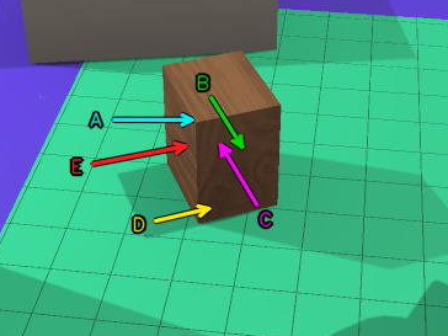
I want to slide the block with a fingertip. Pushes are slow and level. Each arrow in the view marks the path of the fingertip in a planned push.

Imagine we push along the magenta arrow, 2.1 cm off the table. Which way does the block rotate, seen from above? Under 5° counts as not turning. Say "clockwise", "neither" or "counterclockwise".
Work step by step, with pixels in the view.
The push goes from [256, 204] to [221, 145].
In the view, it goes mostly up.
The center of mass is at [220, 135]. Projected to the push's height, it's at [220, 143].
The push's line passes through the center of mass.
Pushing up, through the center of mass, slides it with almost no turn.
Answer: neither
